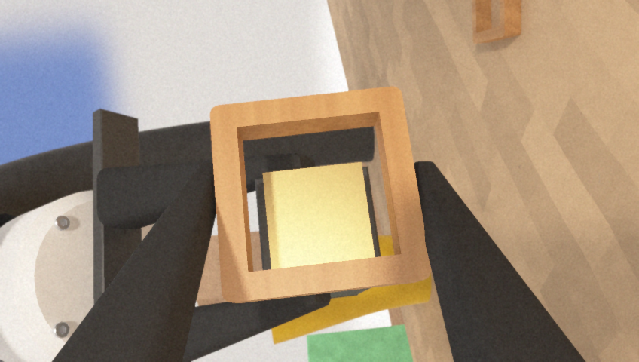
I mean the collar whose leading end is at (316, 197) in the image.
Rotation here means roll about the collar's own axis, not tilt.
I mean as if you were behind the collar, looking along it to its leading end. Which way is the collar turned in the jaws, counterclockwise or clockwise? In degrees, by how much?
Counterclockwise, 6°

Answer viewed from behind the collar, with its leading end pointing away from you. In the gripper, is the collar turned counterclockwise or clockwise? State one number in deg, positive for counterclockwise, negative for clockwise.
6

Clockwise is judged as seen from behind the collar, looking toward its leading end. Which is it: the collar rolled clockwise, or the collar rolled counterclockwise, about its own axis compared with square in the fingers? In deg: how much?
Counterclockwise, 6°
